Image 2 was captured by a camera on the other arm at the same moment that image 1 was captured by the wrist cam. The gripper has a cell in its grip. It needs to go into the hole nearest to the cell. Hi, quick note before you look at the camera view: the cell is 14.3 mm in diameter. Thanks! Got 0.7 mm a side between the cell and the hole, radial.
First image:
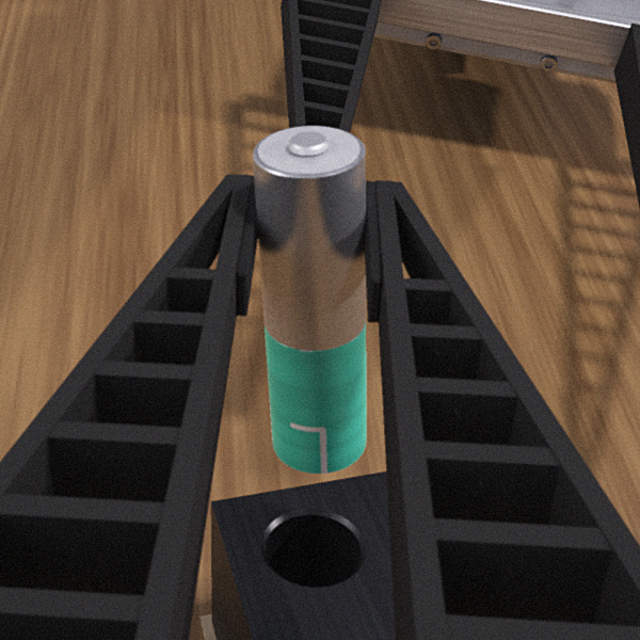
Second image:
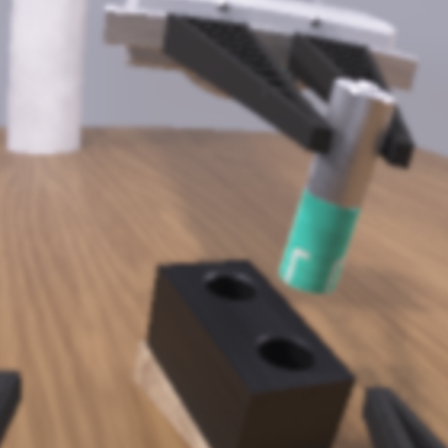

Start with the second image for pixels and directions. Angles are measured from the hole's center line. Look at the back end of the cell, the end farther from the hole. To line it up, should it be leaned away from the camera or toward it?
Toward it
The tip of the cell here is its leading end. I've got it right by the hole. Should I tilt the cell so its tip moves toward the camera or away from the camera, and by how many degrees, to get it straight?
Tip away from the camera, 5°
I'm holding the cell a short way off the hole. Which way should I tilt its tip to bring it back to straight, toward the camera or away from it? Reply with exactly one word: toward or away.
away
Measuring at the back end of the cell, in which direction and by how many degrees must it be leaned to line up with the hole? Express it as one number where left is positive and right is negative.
+3°
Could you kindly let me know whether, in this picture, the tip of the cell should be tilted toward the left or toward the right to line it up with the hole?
The tip should be tilted toward the right.
